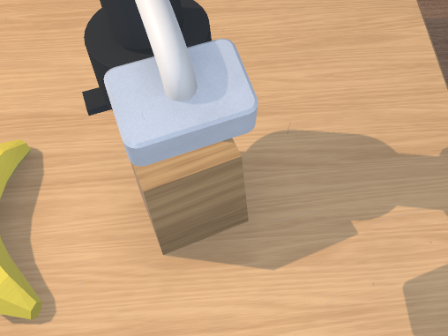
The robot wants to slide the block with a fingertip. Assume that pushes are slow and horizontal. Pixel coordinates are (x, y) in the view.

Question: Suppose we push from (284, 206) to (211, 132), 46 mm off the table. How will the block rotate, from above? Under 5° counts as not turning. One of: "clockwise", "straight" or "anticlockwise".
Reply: anticlockwise
